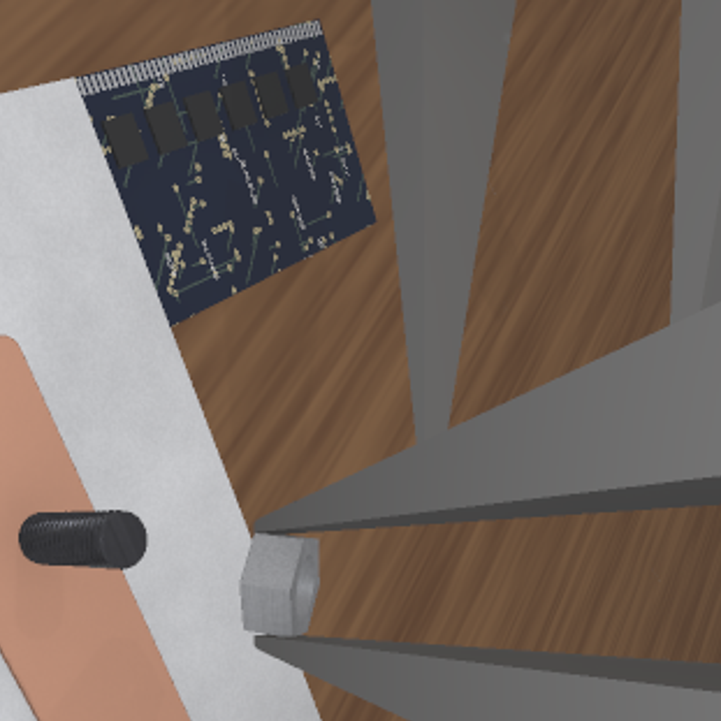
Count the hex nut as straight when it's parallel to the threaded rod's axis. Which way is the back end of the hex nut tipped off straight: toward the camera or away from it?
The back end is tipped away from the camera.
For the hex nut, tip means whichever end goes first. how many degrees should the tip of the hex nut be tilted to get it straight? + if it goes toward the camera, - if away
-27°
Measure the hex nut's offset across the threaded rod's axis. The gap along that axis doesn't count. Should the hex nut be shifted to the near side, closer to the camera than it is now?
Yes
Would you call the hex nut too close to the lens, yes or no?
No
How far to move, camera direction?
16.8 mm toward the camera.
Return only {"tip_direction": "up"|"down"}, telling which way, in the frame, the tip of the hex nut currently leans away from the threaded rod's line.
{"tip_direction": "up"}
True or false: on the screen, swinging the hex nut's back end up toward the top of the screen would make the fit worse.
False
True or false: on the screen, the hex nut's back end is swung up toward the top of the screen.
False
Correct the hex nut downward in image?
No
